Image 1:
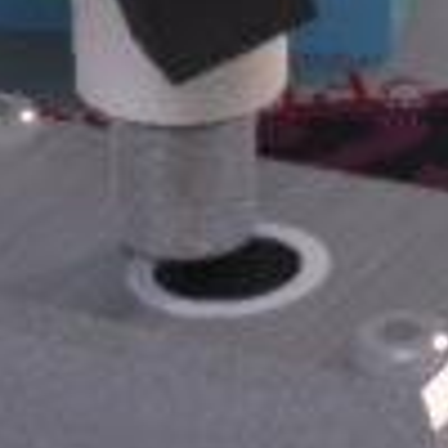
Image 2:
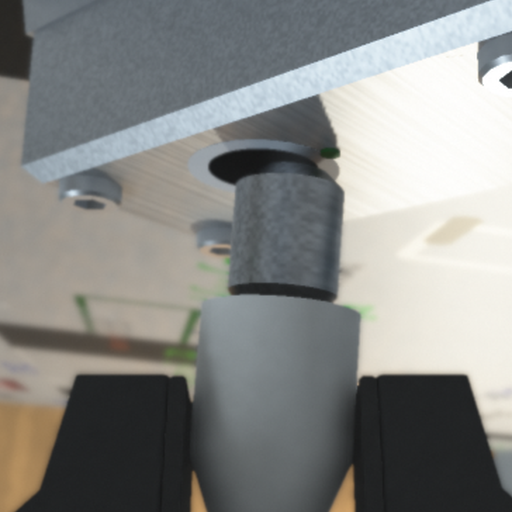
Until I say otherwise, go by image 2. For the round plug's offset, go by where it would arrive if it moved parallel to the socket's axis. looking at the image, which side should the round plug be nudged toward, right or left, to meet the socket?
left

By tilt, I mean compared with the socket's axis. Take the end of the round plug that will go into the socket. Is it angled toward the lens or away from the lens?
Toward the lens

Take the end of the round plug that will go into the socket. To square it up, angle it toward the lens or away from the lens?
Away from the lens

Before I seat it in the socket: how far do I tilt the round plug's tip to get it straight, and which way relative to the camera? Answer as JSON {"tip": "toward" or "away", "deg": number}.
{"tip": "away", "deg": 3}

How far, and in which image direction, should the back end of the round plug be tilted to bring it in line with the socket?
2° to the right

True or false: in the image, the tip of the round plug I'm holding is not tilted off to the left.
True

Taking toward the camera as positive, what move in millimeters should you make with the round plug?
-2 mm

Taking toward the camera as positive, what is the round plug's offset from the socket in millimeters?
2 mm

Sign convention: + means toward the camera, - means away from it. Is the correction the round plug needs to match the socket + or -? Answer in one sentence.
The correction is -.
